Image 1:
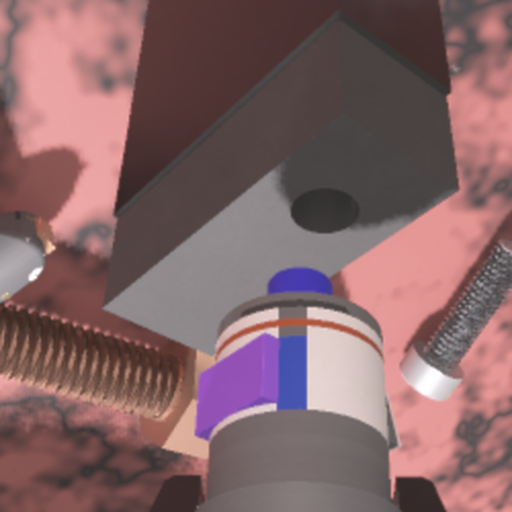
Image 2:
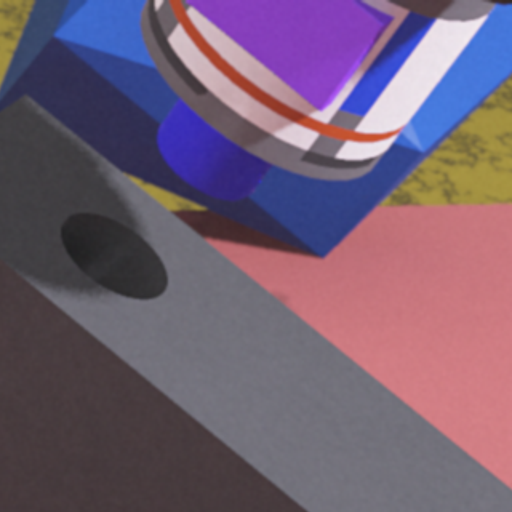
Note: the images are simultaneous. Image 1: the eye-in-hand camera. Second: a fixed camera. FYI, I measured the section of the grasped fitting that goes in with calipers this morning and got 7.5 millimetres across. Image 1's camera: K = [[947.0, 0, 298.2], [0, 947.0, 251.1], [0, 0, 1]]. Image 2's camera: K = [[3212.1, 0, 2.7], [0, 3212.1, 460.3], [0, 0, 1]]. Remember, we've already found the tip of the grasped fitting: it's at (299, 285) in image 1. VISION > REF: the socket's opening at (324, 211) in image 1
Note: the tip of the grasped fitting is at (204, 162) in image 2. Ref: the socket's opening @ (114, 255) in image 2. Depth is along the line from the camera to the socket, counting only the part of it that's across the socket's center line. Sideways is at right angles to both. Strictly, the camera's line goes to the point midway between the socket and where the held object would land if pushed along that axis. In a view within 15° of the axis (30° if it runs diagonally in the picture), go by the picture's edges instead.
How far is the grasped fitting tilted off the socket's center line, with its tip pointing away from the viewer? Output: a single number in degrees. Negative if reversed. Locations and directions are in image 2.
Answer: 0
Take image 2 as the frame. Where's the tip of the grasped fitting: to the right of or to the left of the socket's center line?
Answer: right
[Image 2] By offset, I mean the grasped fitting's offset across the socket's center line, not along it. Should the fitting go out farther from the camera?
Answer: Yes
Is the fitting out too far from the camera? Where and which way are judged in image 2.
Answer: No
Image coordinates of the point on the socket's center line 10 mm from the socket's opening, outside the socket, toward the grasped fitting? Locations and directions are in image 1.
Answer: (325, 277)
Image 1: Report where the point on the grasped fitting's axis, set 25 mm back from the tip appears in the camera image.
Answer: (298, 493)
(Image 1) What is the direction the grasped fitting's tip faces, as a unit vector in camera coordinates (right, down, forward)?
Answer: [0.01, -0.79, 0.61]
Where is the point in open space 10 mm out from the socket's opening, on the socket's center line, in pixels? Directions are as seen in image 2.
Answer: (187, 149)
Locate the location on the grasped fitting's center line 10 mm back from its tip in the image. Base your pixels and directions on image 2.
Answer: (284, 49)
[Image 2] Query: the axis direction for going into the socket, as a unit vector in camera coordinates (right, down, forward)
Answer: [-0.47, 0.67, 0.57]
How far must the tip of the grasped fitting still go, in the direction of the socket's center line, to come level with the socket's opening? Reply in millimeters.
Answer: 11.3 mm
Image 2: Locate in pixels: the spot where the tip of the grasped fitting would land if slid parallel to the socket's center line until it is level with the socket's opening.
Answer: (119, 284)
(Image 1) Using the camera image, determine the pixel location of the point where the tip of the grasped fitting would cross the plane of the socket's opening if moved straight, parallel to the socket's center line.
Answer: (300, 210)
